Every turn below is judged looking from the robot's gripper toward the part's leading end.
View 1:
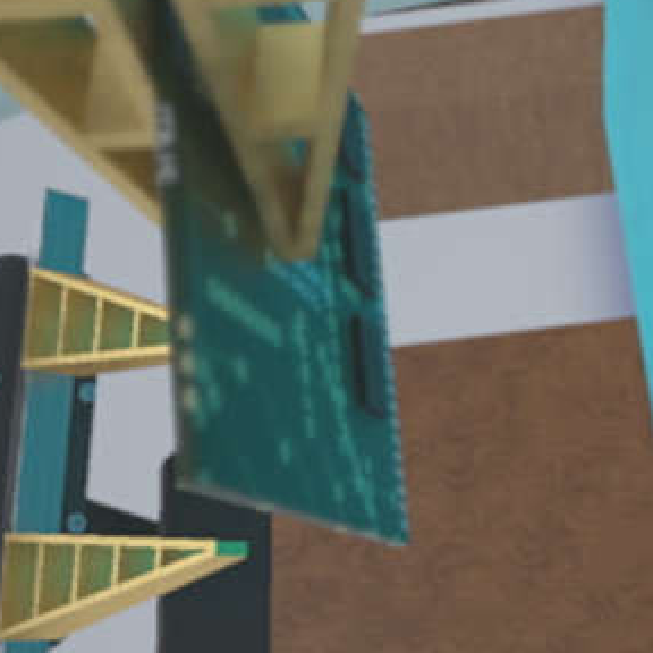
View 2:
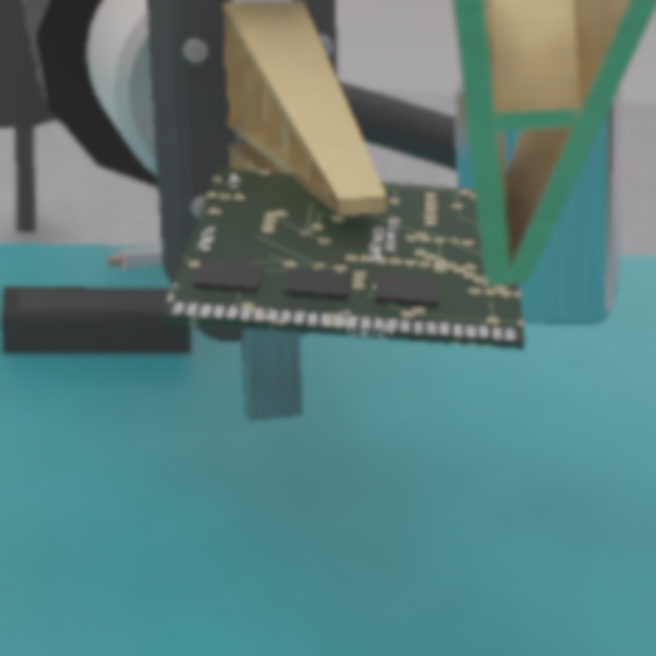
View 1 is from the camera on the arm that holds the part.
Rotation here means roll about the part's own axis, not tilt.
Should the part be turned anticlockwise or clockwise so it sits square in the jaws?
clockwise
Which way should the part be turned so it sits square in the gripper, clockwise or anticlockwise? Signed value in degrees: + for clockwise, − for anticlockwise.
4.2
